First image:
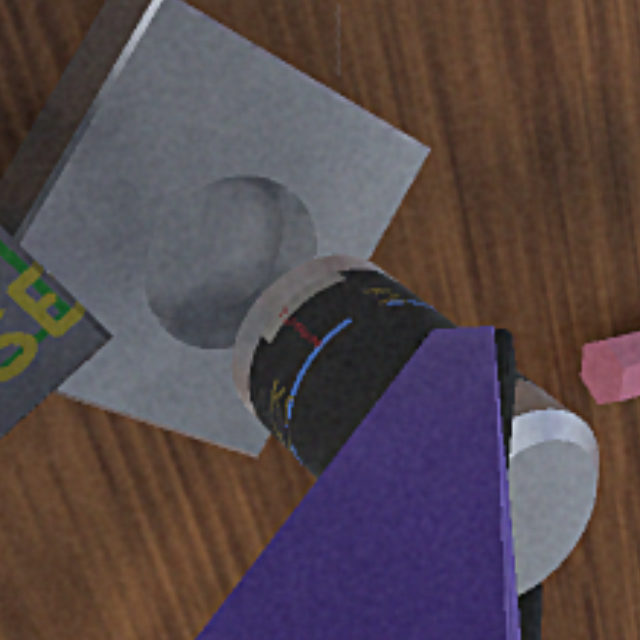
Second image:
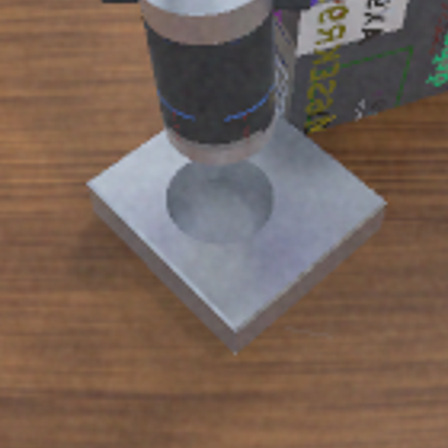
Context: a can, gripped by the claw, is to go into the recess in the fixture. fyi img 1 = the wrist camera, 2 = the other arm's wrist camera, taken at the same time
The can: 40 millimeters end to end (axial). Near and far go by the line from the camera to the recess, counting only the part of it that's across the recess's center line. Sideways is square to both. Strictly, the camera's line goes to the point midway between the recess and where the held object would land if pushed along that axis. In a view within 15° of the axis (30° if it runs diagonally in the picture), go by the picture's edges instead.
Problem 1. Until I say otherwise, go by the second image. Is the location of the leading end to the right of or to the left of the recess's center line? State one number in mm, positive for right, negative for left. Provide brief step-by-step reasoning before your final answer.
Leading end at [220, 126], recess at [220, 197]
Gap along the axis ≈ 21.6 mm
Pushed straight in, it lands at [220, 192]
Its miss has a component of 0.1 px left
Scale that way ≈ 4.81 px/mm
Offset = 0.1 / 4.81 = 0.0 mm
So: 0.0
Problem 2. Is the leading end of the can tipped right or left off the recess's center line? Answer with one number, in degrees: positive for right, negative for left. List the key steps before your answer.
Leading end at [220, 126]
20 mm back along its center line: [212, 51]
If it were straight, that would be at [221, 51]
The difference has a component of 8.8 px left
At about 6.02 px/mm, that's 8.8 / 6.02 = 1.5 mm
Its back end leans asin(1.5 / 20) = 4° that way, so its leading end points right
So: 4
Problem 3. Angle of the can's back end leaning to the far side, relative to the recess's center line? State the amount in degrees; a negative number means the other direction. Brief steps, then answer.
Leading end at [220, 126]
20 mm back along its center line: [212, 51]
If it were straight, that would be at [221, 51]
The difference has a component of 0.1 px to the far side
At about 4.26 px/mm, that's 0.1 / 4.26 = 0.0 mm
Its back end leans asin(0.0 / 20) = 0° that way
So: 0
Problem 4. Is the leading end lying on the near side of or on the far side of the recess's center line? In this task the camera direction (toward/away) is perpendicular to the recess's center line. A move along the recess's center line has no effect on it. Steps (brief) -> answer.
The second image: leading end at [220, 126], recess at [220, 197]
The first image: leading end at [310, 333], recess at [234, 263]
Let g be the gap along the axis, d the offset away from the second image's camera, and s the offset to the right in the second image
s ≈ 0.0 mm
In the second image it looks 13.1 mm out along the axis: 0.56 g + 0.83 d = 13.1
In the first image it looks 11.2 mm out along the axis: 0.54 g - 0.44 d - 0.71 s = 11.2
Solving: g = 21.7 mm, d = 1.2 mm
So: far side
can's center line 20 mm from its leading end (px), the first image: [408, 419]
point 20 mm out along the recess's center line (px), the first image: [313, 323]
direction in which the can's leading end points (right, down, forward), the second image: [0.06, 0.56, 0.82]
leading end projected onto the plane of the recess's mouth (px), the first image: [225, 268]
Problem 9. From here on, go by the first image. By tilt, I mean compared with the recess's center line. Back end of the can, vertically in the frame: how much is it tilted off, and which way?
2°, down
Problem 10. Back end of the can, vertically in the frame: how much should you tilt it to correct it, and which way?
2°, up
